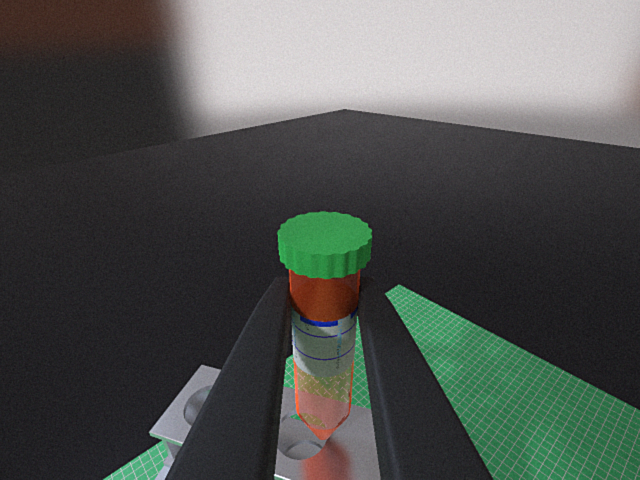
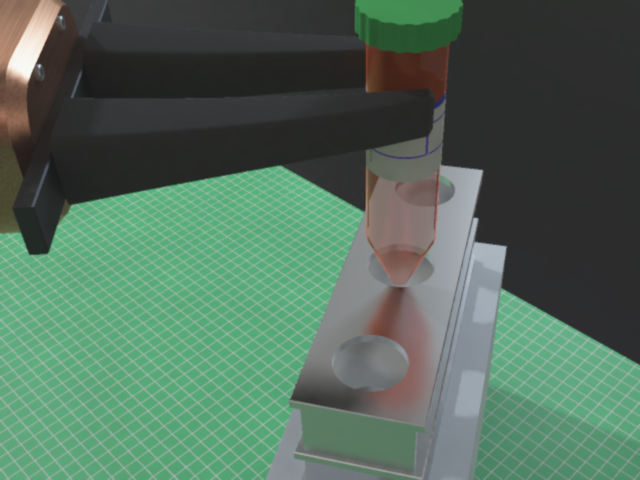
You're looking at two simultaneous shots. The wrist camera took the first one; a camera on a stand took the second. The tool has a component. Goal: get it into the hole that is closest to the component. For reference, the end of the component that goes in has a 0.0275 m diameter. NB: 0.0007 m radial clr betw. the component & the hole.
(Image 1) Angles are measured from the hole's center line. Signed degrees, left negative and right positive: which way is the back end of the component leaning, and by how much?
+2.2°
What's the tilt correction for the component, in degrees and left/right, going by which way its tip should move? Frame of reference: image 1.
2.2° right
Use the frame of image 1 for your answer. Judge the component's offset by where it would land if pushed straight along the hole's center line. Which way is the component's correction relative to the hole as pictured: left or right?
Left
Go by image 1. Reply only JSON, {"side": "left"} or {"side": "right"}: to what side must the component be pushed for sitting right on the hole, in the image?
{"side": "left"}
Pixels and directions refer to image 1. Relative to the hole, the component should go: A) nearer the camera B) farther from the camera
B
